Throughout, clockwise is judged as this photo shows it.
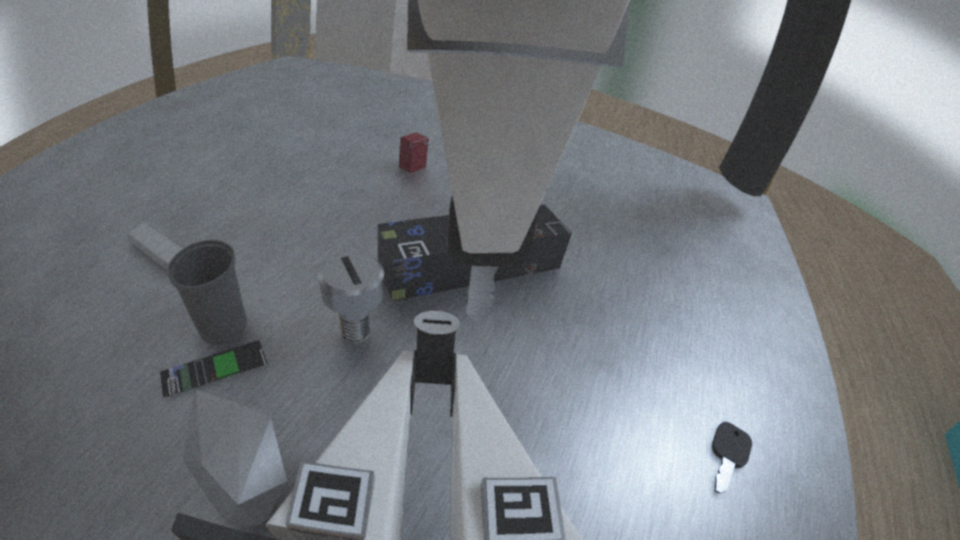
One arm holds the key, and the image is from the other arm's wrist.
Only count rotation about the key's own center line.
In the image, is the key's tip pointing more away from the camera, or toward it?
away

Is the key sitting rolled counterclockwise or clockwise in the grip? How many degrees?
1 degree counterclockwise
